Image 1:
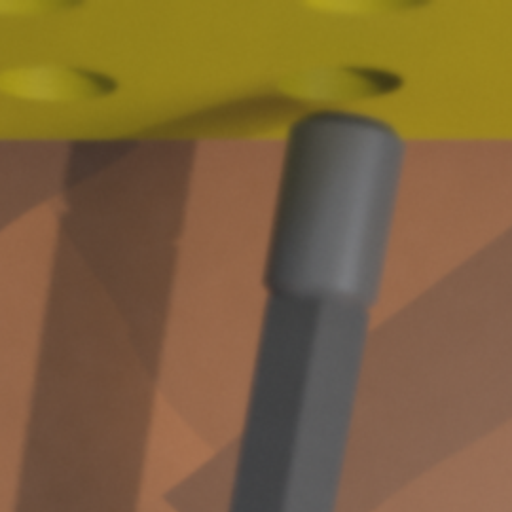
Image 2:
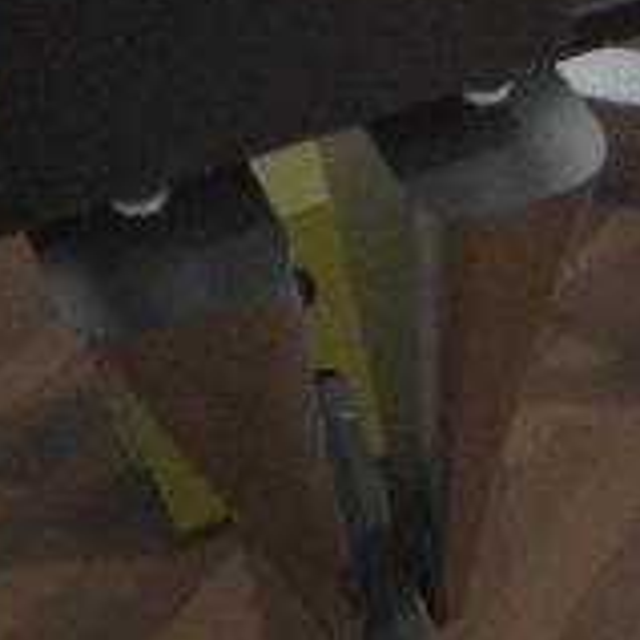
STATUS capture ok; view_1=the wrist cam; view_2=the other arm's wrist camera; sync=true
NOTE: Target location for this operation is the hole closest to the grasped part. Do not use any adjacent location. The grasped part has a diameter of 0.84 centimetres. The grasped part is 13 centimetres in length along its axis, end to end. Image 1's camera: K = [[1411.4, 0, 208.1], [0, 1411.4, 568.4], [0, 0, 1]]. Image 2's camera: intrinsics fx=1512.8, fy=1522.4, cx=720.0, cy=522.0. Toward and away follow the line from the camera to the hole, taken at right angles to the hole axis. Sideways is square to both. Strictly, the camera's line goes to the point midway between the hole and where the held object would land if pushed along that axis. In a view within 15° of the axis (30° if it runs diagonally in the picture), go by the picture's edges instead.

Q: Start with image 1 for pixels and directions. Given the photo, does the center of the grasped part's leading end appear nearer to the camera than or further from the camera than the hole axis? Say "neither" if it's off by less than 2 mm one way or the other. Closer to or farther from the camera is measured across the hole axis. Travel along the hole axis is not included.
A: neither

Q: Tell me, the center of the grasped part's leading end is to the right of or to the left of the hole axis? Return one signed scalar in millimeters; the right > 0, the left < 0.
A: 1

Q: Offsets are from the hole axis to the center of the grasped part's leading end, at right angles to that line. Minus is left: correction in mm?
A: -1 mm

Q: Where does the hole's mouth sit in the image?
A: [340, 84]

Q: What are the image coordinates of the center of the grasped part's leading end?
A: [350, 123]

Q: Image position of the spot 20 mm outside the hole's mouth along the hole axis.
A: [338, 369]

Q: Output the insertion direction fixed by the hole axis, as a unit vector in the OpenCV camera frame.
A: [0.00, -1.00, -0.07]

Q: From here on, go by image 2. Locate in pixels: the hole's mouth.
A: [322, 391]

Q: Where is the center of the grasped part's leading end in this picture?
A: [331, 396]

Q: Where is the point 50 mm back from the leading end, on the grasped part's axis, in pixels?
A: [380, 568]

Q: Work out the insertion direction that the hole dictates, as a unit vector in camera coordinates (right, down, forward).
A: [-0.49, -0.51, 0.70]

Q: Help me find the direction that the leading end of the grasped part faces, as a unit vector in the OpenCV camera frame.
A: [-0.34, -0.58, 0.74]

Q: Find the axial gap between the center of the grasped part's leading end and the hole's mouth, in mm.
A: 3 mm

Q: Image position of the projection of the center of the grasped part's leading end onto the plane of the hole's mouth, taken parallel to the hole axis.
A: [326, 389]

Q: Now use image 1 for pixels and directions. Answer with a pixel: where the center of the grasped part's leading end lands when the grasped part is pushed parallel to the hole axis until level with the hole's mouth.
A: [350, 83]
